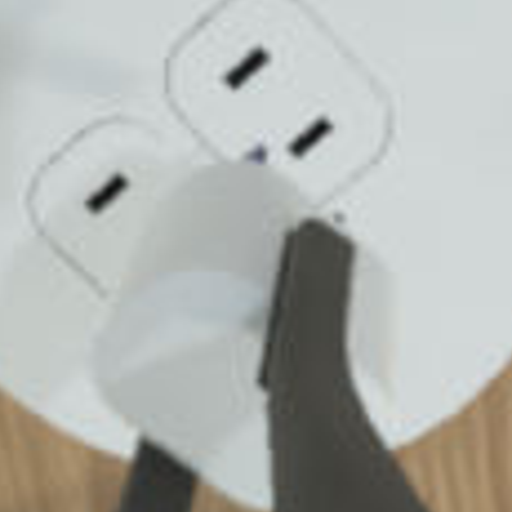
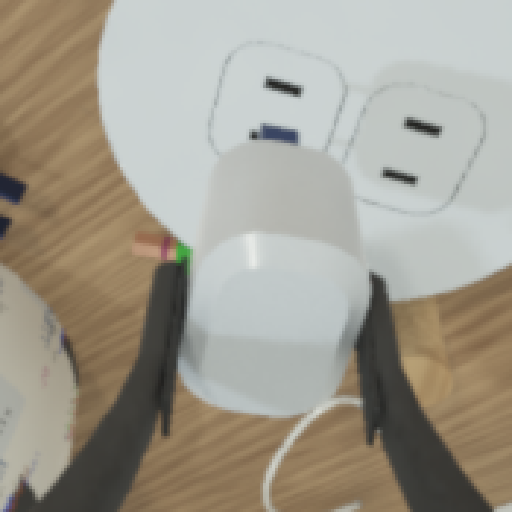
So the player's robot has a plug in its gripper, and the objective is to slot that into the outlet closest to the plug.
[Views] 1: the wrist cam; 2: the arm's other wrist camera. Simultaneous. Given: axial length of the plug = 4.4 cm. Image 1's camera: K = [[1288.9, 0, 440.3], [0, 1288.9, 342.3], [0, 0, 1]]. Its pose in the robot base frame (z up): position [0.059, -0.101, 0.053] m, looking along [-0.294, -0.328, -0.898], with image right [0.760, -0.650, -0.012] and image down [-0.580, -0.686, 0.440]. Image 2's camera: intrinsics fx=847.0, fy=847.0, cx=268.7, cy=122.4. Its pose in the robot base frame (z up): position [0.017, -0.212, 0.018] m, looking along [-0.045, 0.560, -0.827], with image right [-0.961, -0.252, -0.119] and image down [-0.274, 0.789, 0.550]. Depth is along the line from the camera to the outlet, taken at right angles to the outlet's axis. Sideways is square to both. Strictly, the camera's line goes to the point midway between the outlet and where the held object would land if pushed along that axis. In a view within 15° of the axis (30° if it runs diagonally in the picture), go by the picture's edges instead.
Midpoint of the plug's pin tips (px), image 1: (285, 194)
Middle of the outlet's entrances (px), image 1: (278, 103)
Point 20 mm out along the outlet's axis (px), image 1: (258, 147)
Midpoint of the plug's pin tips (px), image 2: (271, 161)
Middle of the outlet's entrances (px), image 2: (275, 113)
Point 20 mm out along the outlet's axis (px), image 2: (262, 175)
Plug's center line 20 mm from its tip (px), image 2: (271, 231)
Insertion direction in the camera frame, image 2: [0.12, -0.55, 0.83]
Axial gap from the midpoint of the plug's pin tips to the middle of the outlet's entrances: 23.5 mm
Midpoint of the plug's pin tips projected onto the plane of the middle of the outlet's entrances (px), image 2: (285, 89)
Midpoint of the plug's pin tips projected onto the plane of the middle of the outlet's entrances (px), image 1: (305, 137)
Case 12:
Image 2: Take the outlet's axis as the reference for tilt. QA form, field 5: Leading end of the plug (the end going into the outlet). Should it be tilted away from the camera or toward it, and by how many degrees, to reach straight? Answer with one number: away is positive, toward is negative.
-7°
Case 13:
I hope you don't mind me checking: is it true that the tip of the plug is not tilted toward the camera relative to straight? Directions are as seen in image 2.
Yes
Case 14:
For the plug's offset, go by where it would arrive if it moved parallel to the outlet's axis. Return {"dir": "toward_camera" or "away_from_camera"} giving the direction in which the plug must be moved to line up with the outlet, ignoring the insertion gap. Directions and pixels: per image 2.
{"dir": "away_from_camera"}
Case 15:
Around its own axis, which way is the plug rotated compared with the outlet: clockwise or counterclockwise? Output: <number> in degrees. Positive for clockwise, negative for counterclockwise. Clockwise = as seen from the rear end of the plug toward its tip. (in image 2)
-3
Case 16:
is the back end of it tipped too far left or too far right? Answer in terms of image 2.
right
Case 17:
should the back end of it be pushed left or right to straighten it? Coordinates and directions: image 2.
left
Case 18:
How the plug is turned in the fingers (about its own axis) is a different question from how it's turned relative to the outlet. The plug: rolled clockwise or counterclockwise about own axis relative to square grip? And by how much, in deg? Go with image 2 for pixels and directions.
8° clockwise
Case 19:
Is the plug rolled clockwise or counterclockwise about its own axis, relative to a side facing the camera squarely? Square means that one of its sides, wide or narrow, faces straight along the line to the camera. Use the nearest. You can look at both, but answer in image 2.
Clockwise
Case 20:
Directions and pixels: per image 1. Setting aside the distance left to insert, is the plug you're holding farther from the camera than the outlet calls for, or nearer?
Farther
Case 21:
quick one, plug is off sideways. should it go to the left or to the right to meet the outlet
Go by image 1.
to the left
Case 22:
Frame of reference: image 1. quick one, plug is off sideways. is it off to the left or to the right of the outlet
to the right
